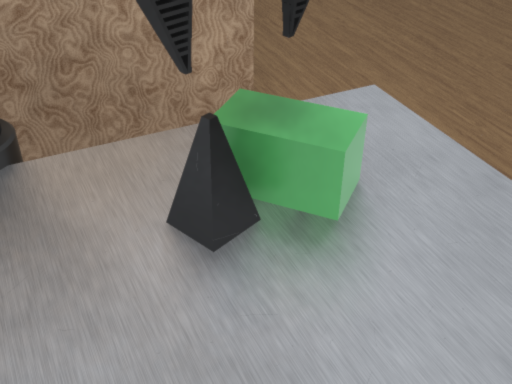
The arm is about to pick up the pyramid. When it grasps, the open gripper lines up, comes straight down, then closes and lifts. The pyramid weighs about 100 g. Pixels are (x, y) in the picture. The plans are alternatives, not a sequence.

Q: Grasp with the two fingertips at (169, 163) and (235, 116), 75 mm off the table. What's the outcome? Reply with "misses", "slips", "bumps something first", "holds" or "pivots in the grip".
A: holds

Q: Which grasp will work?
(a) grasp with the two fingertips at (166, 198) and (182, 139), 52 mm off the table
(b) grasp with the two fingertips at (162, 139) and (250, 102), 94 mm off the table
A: (b)

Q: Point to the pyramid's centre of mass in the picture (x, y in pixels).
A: (212, 192)

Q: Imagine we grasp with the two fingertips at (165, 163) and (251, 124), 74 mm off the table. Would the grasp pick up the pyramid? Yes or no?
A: Yes

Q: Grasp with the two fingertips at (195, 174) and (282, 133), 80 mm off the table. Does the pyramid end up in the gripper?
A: No

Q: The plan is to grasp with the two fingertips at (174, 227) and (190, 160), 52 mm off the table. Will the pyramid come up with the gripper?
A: No.
